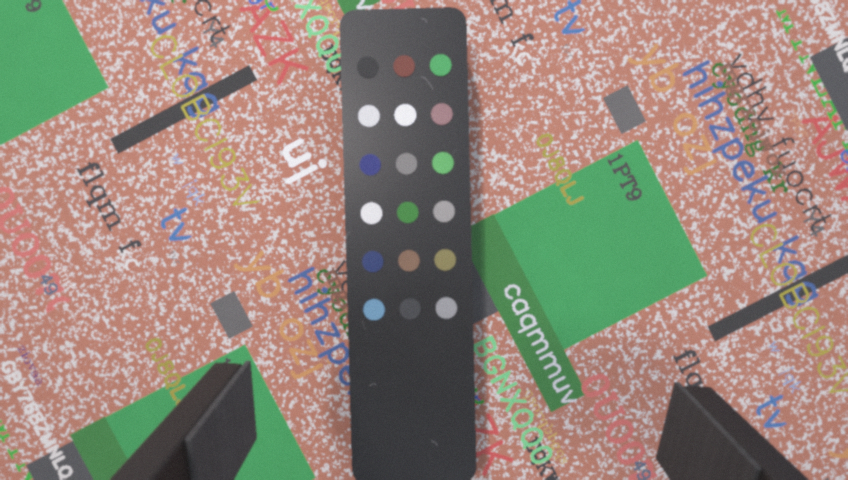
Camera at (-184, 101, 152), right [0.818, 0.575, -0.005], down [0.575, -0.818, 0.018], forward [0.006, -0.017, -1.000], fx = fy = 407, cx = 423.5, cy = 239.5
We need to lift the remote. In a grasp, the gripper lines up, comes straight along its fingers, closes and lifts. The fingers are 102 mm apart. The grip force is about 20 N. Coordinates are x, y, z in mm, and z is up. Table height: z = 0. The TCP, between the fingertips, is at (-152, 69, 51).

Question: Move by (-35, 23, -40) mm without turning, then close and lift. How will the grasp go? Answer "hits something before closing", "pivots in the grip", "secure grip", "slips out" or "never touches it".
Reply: secure grip
